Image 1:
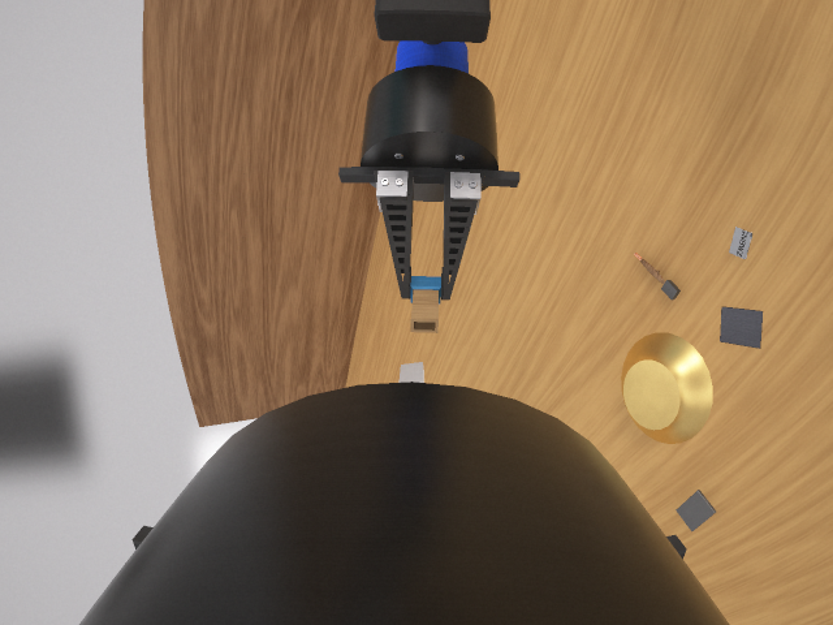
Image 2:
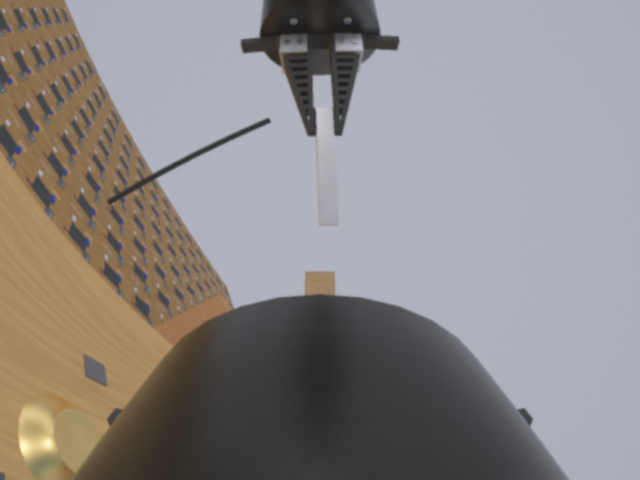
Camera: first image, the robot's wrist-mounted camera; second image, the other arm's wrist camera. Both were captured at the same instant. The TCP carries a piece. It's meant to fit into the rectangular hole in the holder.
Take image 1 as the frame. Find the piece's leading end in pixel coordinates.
[412, 367]
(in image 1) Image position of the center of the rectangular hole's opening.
[424, 326]
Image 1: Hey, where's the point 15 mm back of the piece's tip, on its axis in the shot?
[412, 379]
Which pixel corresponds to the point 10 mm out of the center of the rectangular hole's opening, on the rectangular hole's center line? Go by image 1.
[424, 339]
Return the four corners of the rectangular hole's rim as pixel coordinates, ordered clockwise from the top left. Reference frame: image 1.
[414, 321], [435, 322], [434, 330], [414, 329]
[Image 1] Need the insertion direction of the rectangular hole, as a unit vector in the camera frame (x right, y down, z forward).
[0.04, -0.59, 0.81]
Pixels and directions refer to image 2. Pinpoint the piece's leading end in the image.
[328, 224]
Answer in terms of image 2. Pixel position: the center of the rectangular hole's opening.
[319, 276]
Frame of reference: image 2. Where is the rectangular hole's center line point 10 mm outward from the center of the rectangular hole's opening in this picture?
[319, 258]
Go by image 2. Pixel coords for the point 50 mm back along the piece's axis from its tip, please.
[325, 139]
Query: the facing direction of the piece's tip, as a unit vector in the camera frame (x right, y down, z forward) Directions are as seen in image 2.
[0.03, 0.98, -0.22]
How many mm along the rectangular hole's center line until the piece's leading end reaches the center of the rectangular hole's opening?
30.5 mm
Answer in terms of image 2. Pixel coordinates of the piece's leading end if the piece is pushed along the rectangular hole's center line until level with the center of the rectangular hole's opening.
[329, 276]
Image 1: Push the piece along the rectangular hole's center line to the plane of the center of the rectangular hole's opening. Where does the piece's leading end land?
[415, 325]
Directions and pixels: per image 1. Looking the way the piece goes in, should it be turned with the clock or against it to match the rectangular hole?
With it
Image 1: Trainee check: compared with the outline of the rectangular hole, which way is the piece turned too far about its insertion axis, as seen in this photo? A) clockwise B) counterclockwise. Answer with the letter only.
B
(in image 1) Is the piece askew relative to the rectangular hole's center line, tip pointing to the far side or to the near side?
far side
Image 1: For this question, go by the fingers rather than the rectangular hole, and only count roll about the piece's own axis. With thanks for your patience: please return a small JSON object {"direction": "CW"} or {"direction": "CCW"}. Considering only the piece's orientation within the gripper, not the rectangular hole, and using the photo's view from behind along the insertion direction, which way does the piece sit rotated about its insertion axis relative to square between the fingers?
{"direction": "CCW"}
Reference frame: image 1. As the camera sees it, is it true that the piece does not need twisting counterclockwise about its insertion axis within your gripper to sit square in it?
Yes
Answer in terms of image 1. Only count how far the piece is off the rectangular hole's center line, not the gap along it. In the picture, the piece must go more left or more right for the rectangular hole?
More right
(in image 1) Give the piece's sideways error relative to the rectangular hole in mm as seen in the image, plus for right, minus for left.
-4.6 mm
